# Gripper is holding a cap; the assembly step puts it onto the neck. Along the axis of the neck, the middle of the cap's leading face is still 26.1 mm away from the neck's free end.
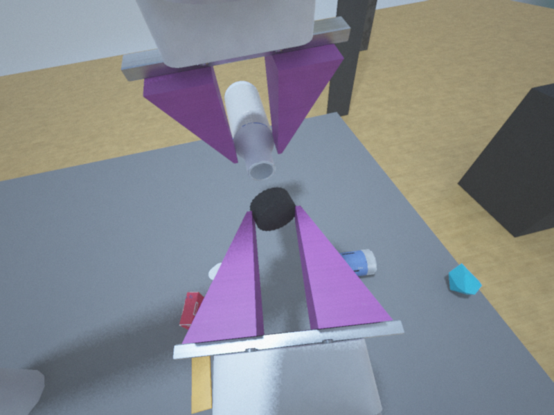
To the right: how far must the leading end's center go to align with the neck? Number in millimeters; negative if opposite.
0
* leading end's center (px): (269,202)
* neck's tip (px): (261,171)
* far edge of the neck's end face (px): (264,180)
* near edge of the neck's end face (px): (259,162)
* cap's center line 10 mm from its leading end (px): (275,214)
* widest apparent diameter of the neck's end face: 28 px
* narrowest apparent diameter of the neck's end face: 19 px
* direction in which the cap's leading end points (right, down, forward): [-0.39, -0.75, 0.54]
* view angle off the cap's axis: 54°
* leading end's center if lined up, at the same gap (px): (269,201)
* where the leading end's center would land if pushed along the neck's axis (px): (261,172)
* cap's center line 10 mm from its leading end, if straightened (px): (273,215)
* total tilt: 10°
